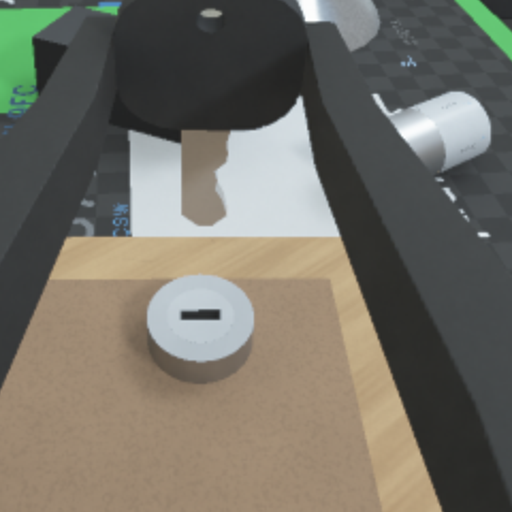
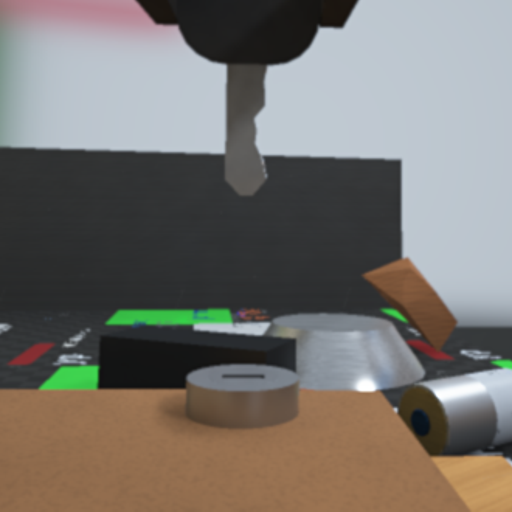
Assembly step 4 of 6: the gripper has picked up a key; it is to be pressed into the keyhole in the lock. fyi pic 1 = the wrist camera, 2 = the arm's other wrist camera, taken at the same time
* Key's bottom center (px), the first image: (204, 220)
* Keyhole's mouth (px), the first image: (200, 315)
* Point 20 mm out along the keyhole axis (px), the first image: (202, 243)
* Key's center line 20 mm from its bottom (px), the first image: (207, 142)
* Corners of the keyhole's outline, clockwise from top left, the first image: (180, 310), (220, 309), (221, 320), (180, 320)
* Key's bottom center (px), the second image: (246, 194)
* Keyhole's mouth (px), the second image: (243, 376)
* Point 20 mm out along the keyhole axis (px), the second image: (245, 275)
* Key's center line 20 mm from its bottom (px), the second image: (248, 89)
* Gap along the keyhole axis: 36.0 mm
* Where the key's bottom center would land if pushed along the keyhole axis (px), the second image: (241, 391)
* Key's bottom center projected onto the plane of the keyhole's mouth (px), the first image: (201, 361)
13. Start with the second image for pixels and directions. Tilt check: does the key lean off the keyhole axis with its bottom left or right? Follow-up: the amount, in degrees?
Right, 0.5°
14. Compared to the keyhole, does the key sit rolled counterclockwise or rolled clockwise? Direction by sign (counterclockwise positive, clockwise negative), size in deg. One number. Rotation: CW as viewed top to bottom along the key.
-2.3
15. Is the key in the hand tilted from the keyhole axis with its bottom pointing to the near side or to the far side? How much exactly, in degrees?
Far side, 11.7°
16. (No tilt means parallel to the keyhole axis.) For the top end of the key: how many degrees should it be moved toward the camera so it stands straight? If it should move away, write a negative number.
-11.7°
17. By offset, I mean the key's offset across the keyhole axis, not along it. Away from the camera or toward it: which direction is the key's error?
Toward the camera.
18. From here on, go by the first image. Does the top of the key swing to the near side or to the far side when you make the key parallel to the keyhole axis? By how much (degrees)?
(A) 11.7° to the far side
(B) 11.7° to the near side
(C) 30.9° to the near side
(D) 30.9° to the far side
A
